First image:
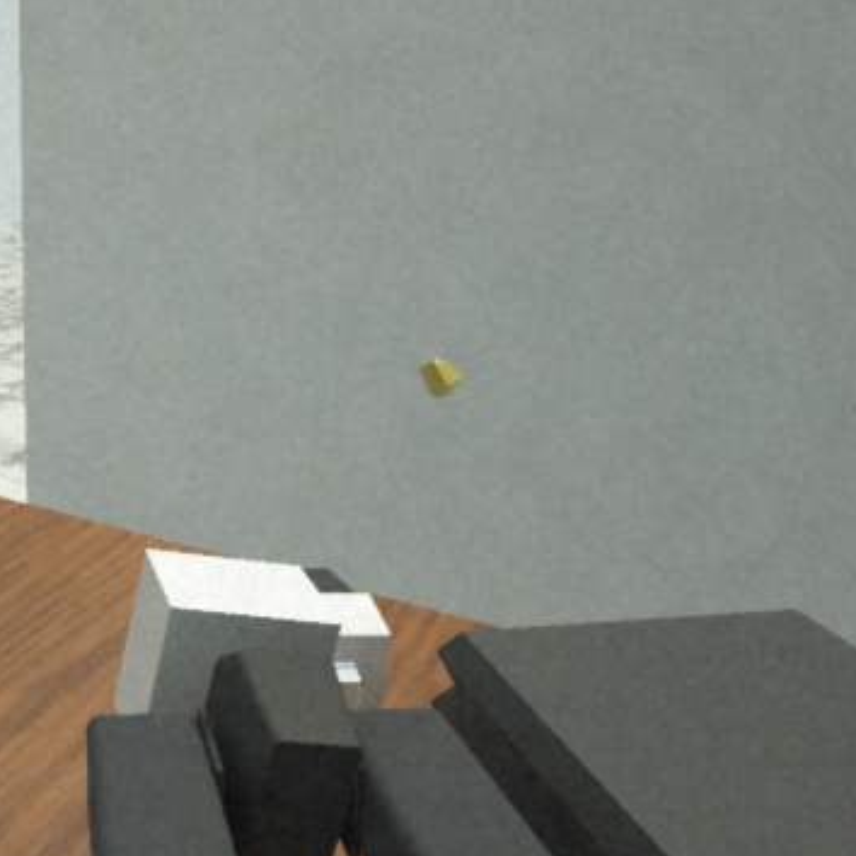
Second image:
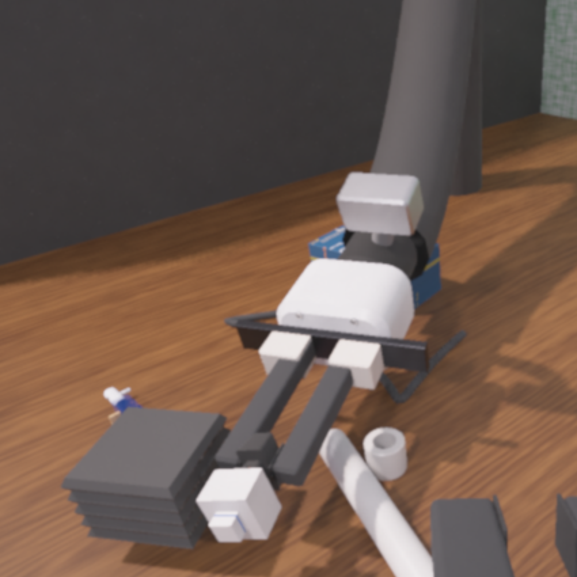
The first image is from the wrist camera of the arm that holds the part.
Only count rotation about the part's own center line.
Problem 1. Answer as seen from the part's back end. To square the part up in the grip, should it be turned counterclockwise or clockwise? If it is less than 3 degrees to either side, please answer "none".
Counterclockwise
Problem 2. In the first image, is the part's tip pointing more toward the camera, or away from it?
Away
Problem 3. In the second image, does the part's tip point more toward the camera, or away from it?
Toward
